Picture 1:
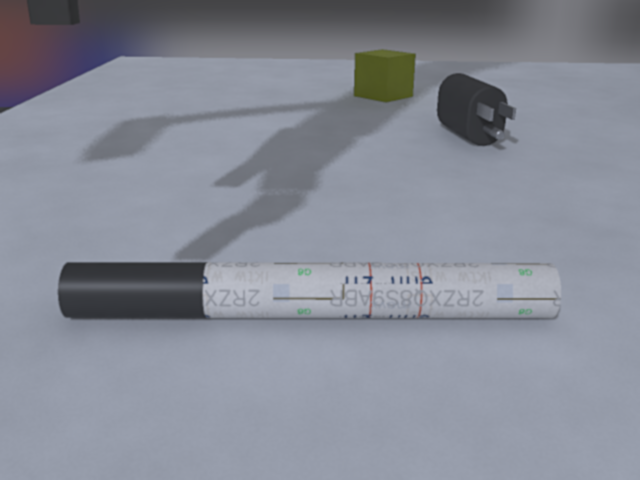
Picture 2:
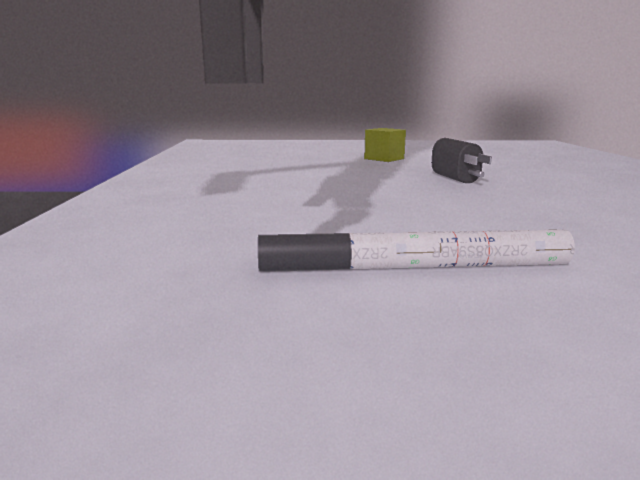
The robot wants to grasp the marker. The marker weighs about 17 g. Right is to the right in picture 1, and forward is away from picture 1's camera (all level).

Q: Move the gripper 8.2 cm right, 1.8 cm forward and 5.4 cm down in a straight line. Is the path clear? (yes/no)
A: yes
